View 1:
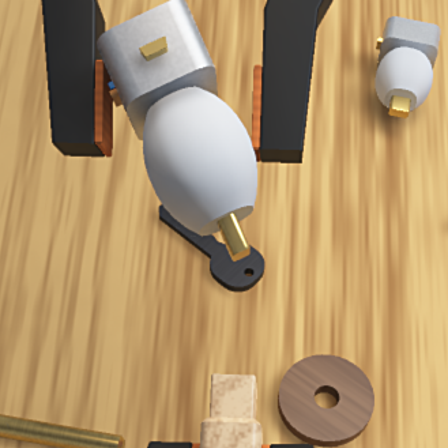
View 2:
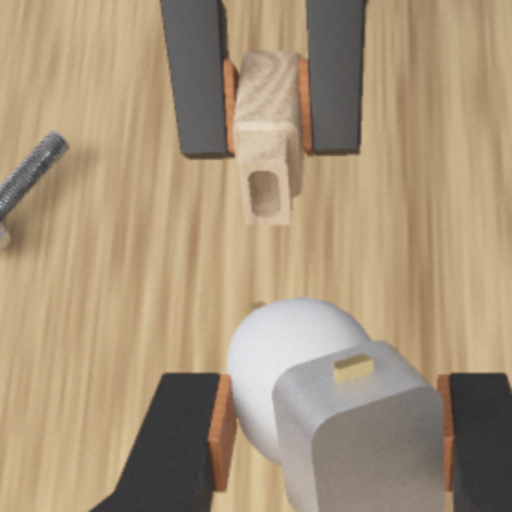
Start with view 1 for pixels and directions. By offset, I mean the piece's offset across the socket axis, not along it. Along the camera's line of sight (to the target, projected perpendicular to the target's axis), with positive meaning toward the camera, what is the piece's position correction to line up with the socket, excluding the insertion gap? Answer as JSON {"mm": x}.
{"mm": 4}
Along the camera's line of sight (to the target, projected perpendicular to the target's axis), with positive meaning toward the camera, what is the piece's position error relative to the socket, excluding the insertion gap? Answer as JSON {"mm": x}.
{"mm": -4}
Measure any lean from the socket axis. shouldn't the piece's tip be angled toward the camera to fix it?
yes
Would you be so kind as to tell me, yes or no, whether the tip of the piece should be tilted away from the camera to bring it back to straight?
No
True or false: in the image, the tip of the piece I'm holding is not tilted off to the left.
True
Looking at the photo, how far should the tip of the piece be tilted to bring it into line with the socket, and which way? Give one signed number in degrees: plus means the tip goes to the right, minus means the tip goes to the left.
-27.5°
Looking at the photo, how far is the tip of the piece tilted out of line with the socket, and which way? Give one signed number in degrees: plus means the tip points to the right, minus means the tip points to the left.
27.5°
